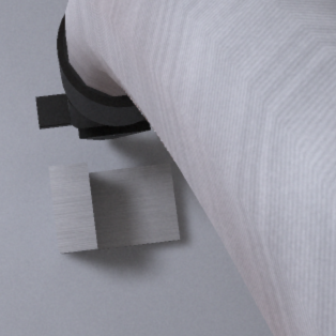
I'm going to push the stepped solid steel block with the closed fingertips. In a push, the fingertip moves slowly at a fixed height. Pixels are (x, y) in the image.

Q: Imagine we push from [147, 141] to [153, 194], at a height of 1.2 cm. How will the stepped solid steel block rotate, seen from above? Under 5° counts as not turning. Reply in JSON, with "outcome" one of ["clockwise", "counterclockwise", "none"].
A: {"outcome": "clockwise"}
